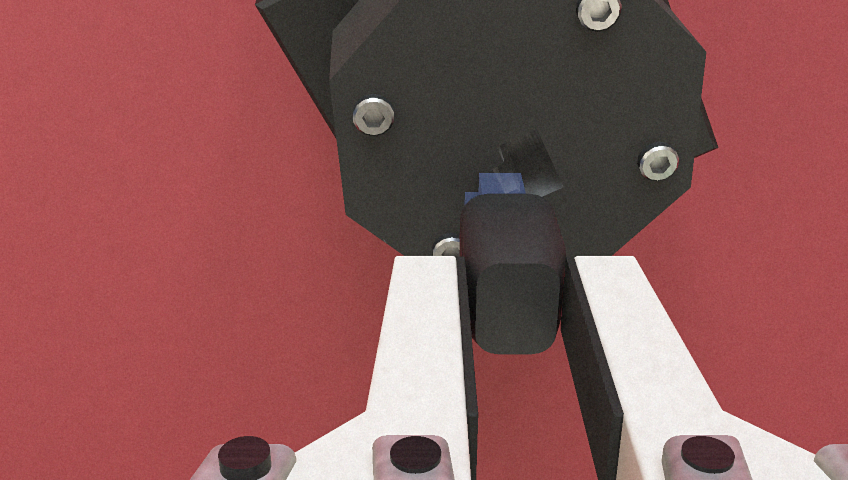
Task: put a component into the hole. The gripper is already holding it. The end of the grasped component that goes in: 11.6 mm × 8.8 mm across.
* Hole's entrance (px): (530, 167)
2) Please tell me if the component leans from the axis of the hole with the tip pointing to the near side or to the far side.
Far side
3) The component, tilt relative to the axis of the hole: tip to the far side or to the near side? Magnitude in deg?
Far side, 7°
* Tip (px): (498, 205)
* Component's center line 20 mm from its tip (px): (508, 262)
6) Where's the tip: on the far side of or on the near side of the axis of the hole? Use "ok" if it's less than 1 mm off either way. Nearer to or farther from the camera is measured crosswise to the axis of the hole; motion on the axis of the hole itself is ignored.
Far side
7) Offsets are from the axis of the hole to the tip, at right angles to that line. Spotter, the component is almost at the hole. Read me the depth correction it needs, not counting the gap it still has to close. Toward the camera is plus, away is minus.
+4 mm
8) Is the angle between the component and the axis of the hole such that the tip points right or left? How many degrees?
Right, 1°
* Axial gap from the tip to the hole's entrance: 0.3 cm
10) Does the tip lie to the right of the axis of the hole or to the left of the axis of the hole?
Left
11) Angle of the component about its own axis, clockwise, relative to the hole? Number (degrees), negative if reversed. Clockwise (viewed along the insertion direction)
+26
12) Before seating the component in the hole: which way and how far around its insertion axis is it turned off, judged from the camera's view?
clockwise 26°
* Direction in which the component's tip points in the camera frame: [0.00, -0.44, 0.90]
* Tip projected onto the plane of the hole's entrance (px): (496, 196)
